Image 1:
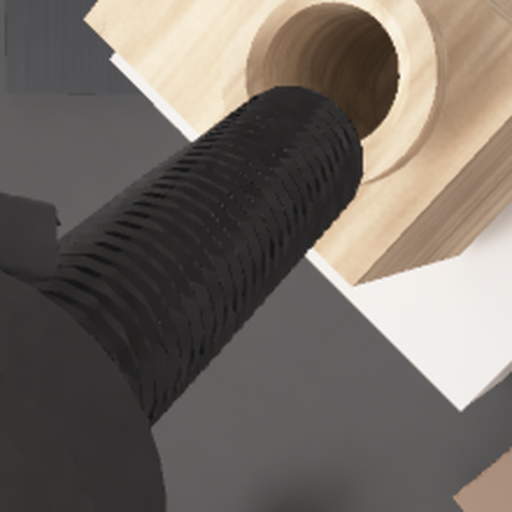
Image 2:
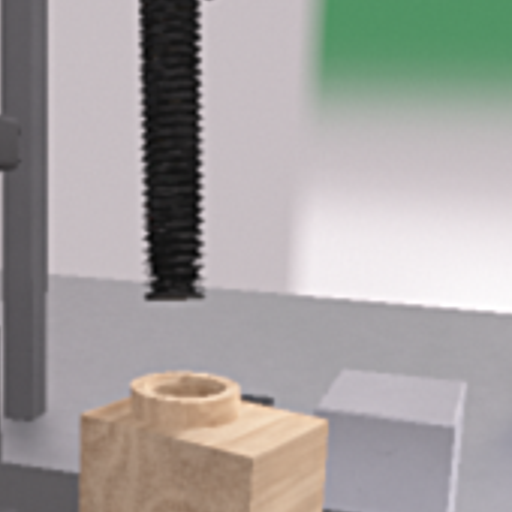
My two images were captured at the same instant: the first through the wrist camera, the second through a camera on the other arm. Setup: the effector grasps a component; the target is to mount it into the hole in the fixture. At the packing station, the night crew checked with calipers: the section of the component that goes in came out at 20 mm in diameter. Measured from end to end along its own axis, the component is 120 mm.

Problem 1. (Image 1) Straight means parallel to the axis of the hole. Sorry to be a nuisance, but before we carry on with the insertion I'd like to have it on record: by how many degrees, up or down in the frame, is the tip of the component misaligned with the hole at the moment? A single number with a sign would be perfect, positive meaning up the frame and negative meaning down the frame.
+14°

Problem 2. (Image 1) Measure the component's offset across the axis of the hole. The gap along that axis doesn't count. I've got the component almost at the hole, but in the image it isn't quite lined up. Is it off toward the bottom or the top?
bottom

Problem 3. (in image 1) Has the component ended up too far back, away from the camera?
No
